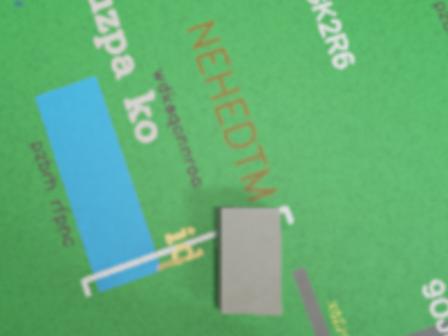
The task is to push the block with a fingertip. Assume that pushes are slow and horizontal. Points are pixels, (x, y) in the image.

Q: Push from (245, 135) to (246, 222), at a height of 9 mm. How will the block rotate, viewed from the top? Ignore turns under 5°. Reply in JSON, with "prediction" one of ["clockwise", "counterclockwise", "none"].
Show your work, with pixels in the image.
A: In the image, it goes mostly down.
The center of mass is at (247, 257).
The push's line passes through the center of mass.
Pushing down, through the center of mass, slides it with almost no turn.
Answer: {"prediction": "none"}
